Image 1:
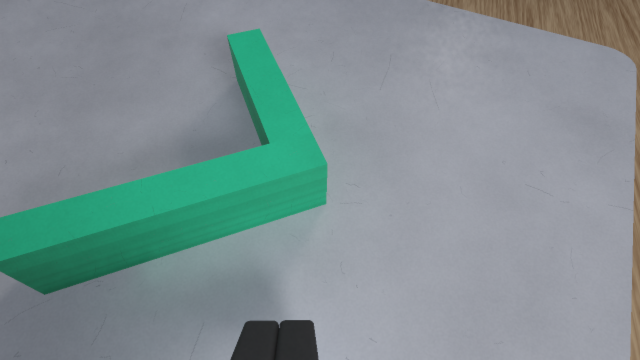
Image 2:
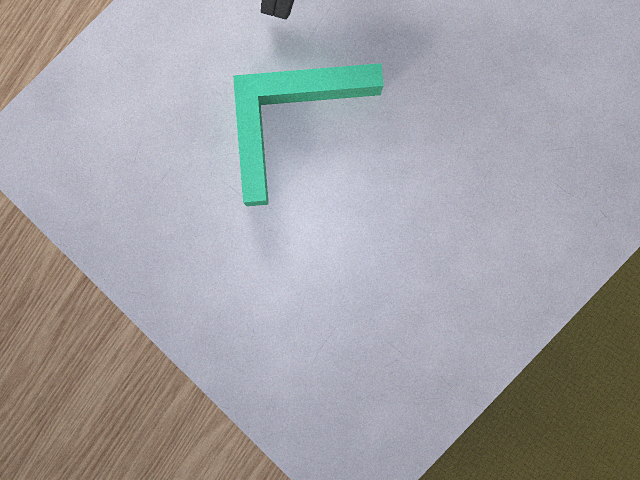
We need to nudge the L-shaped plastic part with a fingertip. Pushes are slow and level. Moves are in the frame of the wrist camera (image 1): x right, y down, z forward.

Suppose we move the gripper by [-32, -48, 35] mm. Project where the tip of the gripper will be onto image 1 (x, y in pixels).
[202, 168]

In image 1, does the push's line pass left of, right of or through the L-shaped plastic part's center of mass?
Left of it

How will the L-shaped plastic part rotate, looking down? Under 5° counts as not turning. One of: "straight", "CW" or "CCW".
CW
